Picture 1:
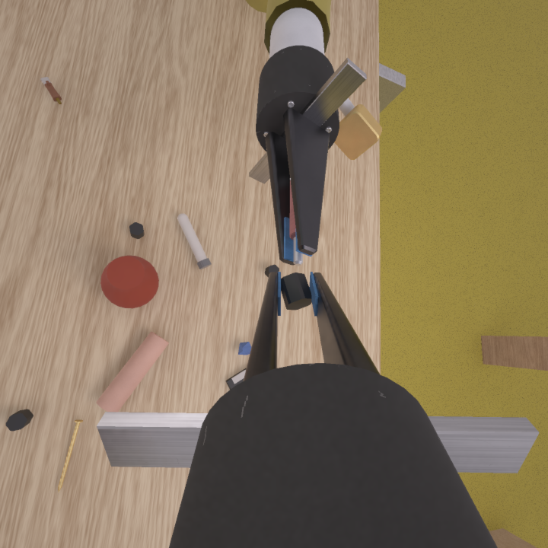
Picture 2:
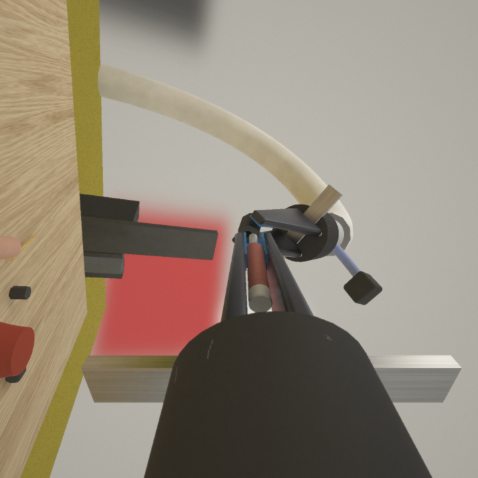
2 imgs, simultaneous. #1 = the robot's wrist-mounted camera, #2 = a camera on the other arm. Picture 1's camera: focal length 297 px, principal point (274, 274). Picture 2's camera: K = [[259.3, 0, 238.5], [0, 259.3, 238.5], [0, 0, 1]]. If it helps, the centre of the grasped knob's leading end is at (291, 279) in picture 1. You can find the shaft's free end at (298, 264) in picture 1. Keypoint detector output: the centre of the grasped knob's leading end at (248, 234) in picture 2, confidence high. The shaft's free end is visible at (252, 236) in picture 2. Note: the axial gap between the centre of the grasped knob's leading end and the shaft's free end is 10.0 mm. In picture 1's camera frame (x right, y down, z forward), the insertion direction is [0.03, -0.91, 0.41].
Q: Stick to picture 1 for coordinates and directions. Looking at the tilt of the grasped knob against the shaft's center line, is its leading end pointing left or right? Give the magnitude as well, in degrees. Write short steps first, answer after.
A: Leading end at (291, 279)
10 mm back along its center line: (296, 292)
If it were straight, that would be at (291, 293)
The difference has a component of 4.4 px right
At about 1.55 px/mm, that's 4.4 / 1.55 = 2.8 mm
Its rear end leans asin(2.8 / 10) = 16° that way, so its leading end points left
Final answer: left, 16°
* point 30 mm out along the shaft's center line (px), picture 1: (298, 307)
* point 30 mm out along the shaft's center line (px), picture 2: (251, 222)
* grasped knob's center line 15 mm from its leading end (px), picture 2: (250, 224)
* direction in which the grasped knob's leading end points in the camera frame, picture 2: [-0.19, 0.61, -0.77]
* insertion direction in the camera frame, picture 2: [0.00, 0.44, -0.90]
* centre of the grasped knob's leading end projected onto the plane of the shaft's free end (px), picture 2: (248, 239)
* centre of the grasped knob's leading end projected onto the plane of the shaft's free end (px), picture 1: (291, 265)
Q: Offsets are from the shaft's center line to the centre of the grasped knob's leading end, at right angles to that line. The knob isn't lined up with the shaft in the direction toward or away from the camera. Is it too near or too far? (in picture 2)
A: Too far
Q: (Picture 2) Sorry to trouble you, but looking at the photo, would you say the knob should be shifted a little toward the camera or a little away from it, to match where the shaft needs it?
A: toward
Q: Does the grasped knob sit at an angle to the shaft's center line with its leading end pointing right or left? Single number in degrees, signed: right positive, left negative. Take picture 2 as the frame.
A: -12
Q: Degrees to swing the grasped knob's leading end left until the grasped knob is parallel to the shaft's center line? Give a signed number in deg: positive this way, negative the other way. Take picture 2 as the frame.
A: -12
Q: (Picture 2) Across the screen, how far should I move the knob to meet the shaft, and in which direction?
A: 3.7 mm to the right
